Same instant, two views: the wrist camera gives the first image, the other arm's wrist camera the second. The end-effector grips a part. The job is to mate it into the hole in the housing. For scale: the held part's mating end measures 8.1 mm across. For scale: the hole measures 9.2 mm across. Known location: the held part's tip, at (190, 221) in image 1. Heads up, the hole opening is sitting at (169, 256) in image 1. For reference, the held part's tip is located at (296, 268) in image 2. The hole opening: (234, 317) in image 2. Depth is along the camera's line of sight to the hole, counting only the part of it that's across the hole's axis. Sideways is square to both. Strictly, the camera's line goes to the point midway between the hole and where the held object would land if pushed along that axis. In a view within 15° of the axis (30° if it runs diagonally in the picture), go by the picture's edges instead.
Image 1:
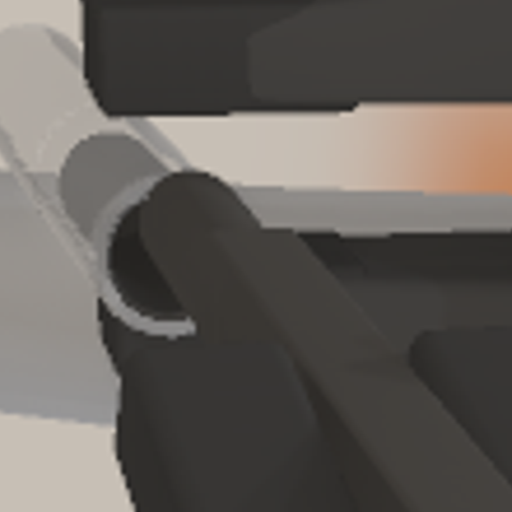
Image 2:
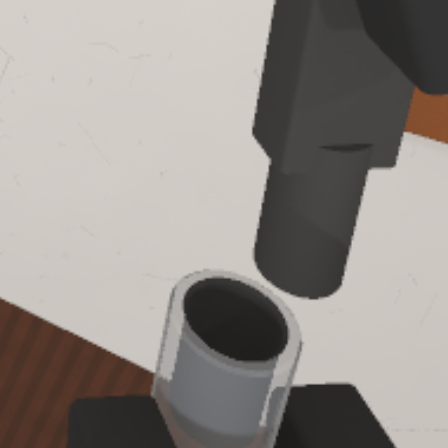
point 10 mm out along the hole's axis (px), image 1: (216, 312)
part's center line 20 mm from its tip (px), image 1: (279, 343)
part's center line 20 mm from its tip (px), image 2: (330, 106)
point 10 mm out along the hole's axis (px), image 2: (251, 249)
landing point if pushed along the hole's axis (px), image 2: (284, 312)
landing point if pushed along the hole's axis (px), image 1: (161, 189)
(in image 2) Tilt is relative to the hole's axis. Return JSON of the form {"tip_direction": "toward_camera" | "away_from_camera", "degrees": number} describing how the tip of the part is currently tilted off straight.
{"tip_direction": "toward_camera", "degrees": 3}
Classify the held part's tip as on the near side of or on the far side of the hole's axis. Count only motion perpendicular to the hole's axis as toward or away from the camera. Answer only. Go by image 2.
far side
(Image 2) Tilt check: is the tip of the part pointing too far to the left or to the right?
right
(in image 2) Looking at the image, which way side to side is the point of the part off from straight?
Right
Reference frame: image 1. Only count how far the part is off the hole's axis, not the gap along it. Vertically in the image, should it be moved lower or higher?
Lower
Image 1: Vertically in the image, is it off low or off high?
High
